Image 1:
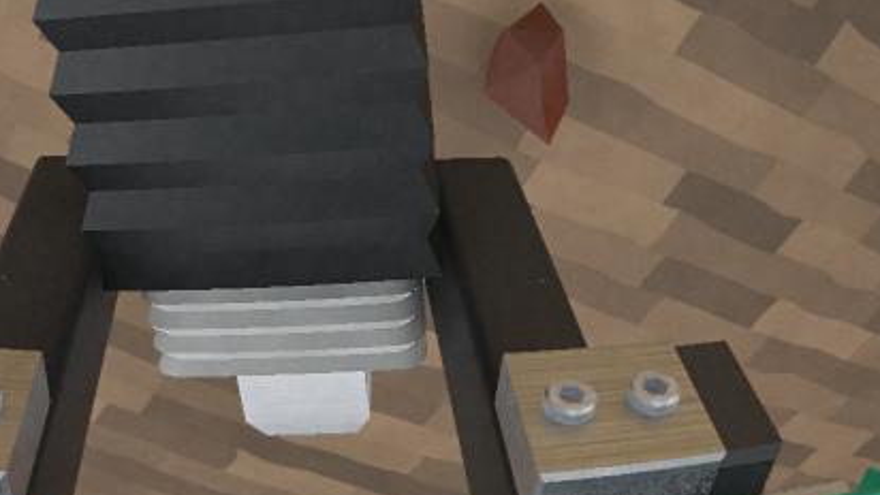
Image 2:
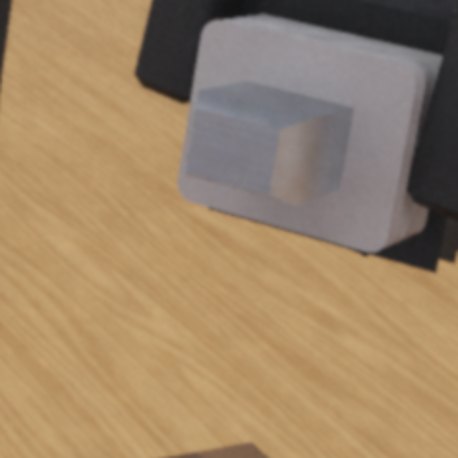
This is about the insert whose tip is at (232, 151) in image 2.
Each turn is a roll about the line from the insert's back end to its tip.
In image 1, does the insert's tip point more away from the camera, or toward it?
Away
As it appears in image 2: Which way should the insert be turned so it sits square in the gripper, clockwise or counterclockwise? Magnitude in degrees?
Clockwise, 6°
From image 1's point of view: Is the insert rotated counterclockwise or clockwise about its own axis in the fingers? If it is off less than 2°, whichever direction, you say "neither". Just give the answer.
Clockwise
